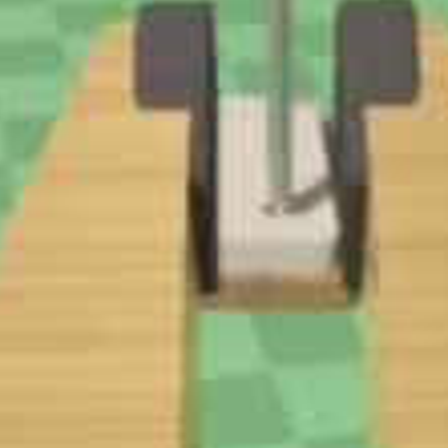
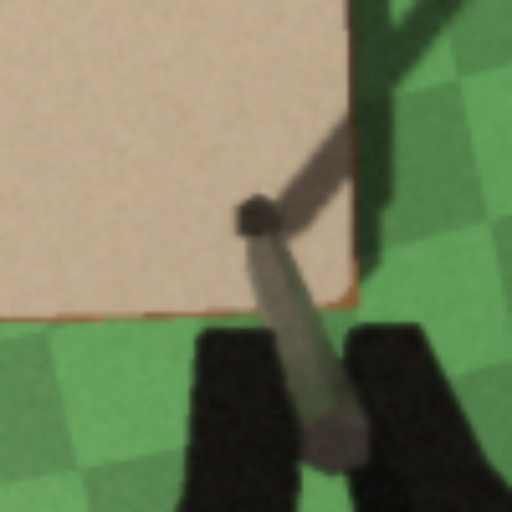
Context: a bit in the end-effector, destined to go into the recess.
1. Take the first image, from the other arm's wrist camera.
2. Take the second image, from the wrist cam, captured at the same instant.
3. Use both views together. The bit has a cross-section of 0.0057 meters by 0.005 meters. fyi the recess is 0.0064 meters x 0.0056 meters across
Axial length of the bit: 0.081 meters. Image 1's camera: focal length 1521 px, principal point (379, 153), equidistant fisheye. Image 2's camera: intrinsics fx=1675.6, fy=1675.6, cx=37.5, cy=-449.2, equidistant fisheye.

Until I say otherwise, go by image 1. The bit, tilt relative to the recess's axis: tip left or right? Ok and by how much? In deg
Right, 4°
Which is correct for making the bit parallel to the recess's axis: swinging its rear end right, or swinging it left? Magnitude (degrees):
Right, 4°
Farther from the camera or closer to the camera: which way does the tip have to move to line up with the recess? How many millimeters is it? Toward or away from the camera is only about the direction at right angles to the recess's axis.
Farther, 4 mm
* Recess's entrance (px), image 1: (277, 207)
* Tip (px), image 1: (280, 195)
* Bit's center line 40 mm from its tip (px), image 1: (278, 12)
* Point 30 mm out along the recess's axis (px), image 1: (288, 75)
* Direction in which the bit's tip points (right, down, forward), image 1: [-0.03, 0.85, 0.53]
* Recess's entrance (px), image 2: (260, 218)
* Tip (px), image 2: (266, 254)
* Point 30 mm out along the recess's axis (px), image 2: (299, 258)
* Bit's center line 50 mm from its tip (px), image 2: (300, 350)
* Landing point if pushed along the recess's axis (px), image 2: (260, 247)
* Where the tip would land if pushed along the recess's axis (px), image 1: (278, 217)
